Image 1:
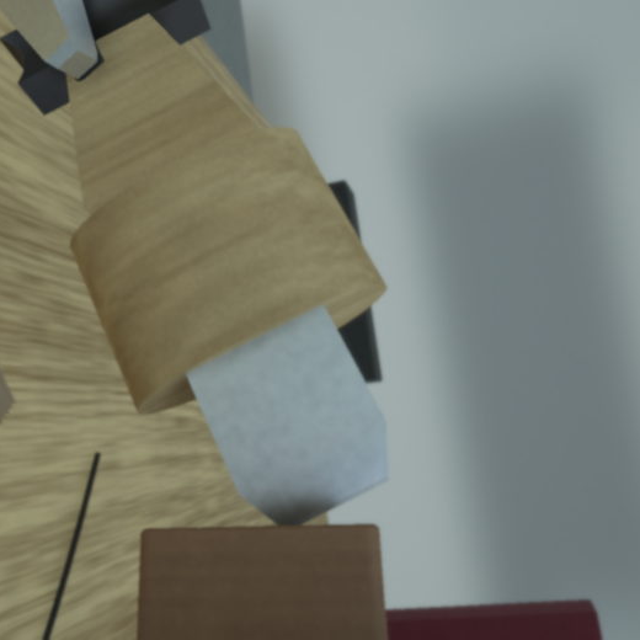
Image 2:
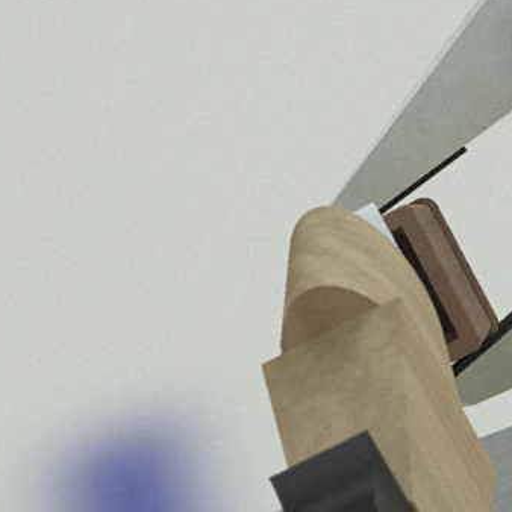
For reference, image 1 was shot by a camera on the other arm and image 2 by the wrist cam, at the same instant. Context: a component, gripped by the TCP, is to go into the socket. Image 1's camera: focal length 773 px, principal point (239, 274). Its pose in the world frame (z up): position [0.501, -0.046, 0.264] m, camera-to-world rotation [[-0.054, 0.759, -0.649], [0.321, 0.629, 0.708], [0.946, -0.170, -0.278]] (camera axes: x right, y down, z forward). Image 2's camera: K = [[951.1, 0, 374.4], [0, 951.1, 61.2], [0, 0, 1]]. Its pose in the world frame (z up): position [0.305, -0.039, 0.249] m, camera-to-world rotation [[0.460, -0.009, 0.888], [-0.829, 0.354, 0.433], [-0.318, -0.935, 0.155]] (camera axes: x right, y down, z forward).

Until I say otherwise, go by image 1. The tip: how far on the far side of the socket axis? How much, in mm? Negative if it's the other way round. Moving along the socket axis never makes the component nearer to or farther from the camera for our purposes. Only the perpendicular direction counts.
-0.3
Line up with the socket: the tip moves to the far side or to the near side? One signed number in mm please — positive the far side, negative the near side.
0.3
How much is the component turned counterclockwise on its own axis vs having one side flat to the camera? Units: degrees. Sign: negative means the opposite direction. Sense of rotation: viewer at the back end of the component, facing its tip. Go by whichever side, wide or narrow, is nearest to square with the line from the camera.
-2
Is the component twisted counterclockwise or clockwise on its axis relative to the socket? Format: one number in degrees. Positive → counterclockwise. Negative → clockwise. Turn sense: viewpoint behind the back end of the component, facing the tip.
-2
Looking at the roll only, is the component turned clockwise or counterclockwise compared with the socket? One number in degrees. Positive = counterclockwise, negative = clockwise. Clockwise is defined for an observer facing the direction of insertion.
-2
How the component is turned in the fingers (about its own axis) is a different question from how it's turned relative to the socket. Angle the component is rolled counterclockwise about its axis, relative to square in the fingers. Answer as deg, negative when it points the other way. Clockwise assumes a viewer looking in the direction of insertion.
21
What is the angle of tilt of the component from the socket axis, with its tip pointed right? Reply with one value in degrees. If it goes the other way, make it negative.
24
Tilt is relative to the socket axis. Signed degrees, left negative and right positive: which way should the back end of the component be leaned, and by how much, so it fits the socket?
+24°
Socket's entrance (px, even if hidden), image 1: (267, 532)
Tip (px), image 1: (337, 503)
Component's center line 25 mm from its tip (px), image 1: (257, 340)
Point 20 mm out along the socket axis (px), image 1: (264, 383)
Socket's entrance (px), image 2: (393, 300)
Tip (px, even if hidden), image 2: (363, 256)
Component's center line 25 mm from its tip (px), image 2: (370, 320)
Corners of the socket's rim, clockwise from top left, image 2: (328, 265), (401, 225), (459, 337), (384, 377)
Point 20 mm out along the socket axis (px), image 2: (372, 312)
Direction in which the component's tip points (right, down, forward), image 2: [-0.05, -0.20, 0.98]
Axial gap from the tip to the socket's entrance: 3.4 mm
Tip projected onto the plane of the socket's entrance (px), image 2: (367, 255)
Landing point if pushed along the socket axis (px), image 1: (339, 530)
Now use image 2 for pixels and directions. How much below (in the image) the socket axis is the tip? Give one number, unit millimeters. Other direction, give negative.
-8.1
